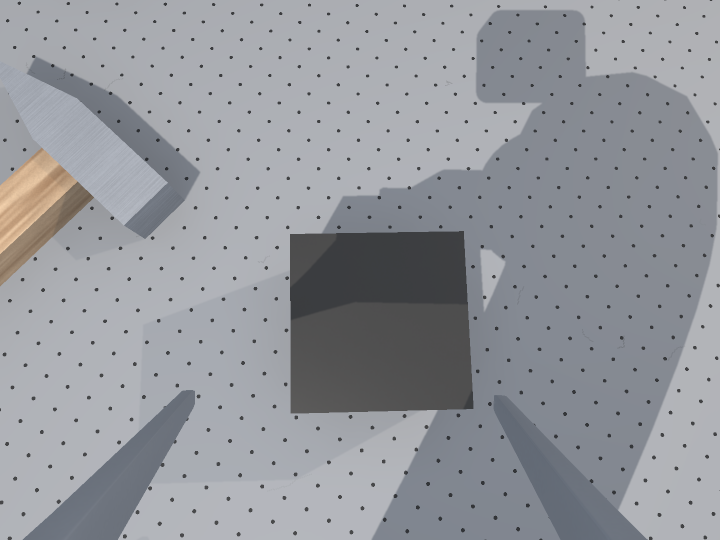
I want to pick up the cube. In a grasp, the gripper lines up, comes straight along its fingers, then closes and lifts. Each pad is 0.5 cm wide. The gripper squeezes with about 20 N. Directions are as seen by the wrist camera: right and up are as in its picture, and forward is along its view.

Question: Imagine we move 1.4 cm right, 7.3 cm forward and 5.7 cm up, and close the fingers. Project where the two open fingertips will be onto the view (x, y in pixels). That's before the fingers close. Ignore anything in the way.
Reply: [285, 210] and [484, 214]

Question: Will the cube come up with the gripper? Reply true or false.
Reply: false

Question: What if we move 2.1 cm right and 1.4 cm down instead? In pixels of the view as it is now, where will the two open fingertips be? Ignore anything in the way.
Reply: [273, 449] and [571, 453]

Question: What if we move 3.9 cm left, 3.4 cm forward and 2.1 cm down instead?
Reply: [107, 438] and [350, 442]

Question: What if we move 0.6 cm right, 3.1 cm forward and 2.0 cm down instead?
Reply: [242, 438] and [488, 441]
